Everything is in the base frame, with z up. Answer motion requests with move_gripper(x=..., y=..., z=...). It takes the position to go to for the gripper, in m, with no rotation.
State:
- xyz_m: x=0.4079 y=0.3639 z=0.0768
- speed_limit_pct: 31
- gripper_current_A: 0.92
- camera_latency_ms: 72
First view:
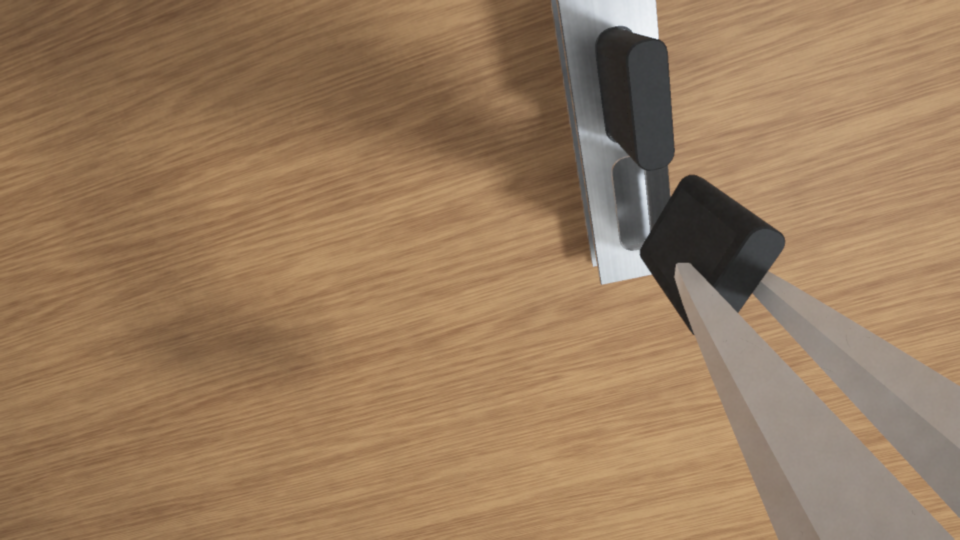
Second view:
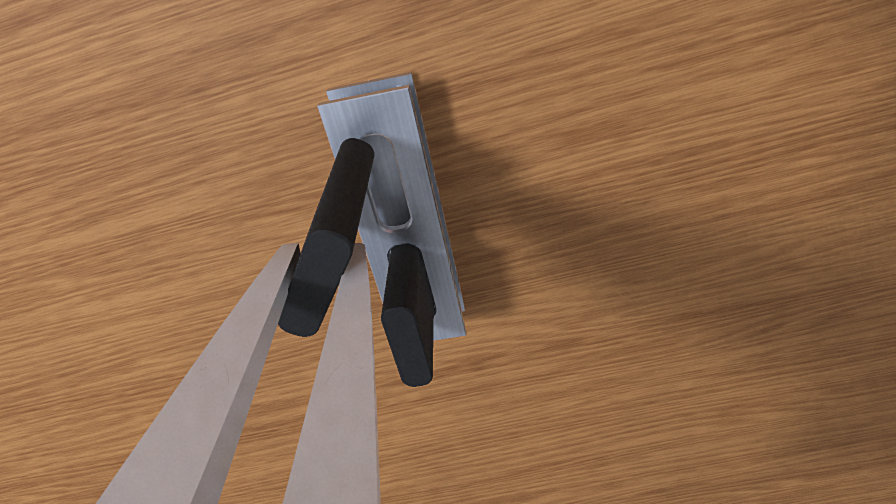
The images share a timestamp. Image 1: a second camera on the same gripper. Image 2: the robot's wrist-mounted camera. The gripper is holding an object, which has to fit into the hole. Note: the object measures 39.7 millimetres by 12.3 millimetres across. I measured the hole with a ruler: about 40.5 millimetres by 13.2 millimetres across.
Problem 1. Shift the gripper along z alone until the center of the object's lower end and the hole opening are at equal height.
move_gripper(x=0.4079, y=0.3639, z=0.0684)
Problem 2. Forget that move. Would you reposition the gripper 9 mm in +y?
move_gripper(x=0.4079, y=0.3729, z=0.0768)
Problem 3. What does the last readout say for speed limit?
31%
